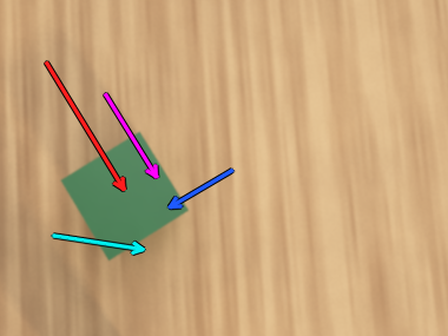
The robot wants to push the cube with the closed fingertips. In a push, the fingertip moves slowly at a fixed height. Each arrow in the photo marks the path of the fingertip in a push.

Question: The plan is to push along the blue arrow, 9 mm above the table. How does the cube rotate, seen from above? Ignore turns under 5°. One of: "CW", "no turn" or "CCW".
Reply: CW

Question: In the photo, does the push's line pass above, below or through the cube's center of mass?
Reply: Below it

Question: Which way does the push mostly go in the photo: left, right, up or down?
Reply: left

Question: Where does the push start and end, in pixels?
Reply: From [231, 170] to [170, 206]
